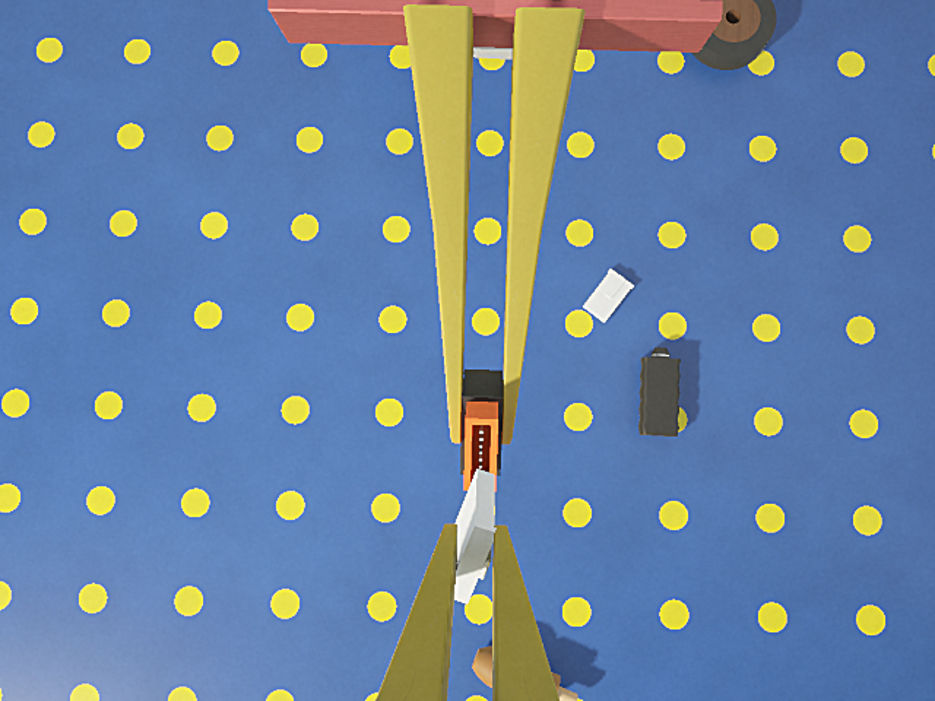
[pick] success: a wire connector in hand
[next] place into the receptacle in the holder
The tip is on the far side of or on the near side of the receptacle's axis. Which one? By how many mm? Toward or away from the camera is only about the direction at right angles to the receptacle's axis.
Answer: 4.3 mm to the far side
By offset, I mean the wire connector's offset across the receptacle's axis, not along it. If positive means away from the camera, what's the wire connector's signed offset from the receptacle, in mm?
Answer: +4.3 mm
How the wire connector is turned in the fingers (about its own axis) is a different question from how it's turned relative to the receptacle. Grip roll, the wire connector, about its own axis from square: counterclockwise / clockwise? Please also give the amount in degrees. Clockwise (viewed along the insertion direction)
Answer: 18.4 deg clockwise
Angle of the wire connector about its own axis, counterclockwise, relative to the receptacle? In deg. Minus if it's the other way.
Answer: -18.3
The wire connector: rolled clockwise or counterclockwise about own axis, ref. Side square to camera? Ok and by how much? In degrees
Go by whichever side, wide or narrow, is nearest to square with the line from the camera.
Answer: 17.4 deg clockwise
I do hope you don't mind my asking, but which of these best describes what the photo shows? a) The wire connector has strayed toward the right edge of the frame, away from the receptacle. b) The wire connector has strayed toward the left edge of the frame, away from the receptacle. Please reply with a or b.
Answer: b
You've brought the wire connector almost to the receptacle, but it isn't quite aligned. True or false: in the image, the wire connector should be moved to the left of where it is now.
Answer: False
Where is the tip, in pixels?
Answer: [474, 500]
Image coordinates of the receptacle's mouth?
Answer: [480, 455]
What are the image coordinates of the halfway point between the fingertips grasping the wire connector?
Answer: [475, 542]
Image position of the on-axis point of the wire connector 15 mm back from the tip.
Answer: [472, 530]
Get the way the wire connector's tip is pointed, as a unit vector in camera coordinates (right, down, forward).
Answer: [0.02, -0.31, 0.95]
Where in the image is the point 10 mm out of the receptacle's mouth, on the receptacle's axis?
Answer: [480, 471]
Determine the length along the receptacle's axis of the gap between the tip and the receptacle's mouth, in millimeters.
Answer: 17.3
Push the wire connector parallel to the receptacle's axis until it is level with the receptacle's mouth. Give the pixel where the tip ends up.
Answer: [475, 469]
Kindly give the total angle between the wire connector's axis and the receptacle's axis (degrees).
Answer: 0.0
